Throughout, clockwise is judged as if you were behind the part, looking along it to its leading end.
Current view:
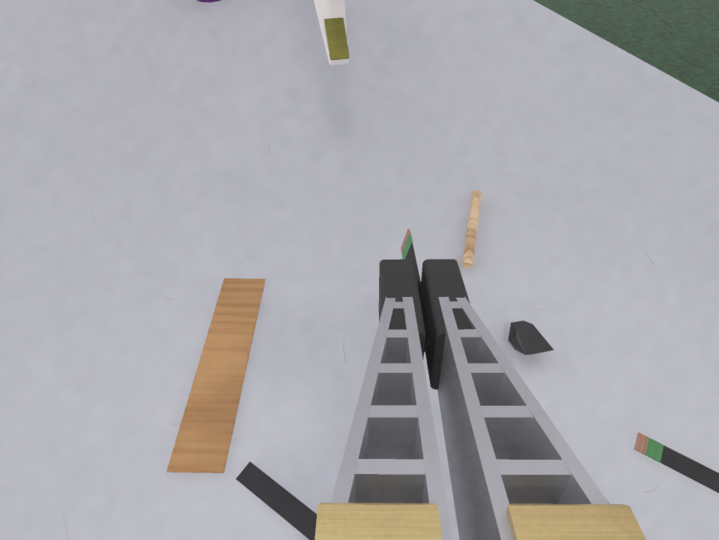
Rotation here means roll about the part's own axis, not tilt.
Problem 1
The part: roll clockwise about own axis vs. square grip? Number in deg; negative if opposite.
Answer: +16
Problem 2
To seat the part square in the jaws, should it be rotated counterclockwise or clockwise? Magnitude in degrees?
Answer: Counterclockwise, 16 deg
